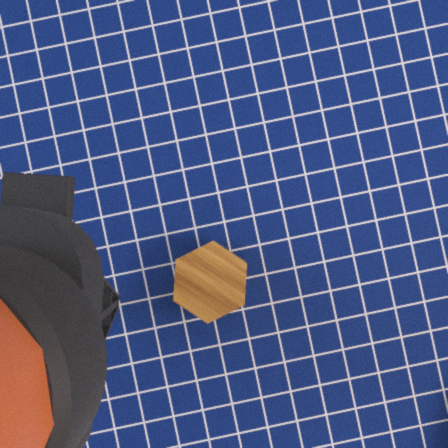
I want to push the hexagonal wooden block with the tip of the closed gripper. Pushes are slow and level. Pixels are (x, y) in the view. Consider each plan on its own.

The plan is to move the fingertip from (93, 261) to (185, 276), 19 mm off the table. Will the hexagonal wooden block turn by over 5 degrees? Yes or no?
No

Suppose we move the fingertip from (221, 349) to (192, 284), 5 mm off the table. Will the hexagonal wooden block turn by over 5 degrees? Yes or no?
Yes

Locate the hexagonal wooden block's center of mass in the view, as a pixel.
(210, 279)
